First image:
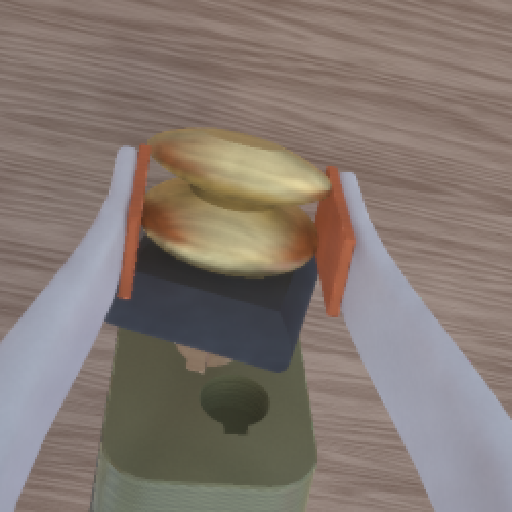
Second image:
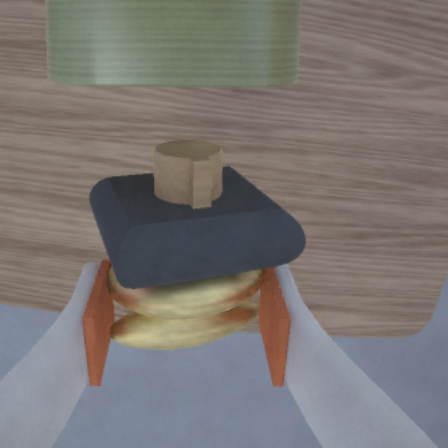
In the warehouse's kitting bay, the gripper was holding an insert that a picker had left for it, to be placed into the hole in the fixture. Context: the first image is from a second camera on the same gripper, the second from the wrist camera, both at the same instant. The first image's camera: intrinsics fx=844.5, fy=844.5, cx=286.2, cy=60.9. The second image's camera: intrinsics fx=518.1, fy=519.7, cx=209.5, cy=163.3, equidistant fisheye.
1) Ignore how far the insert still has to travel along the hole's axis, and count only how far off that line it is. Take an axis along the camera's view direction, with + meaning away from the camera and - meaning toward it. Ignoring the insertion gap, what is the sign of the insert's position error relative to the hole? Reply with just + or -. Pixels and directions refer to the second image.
-
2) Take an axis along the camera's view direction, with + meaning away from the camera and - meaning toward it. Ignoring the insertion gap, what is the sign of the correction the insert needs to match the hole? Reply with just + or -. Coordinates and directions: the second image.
+
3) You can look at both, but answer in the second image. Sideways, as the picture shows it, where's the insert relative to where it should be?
Too far right
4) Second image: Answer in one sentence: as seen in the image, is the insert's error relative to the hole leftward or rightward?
Its error is rightward.
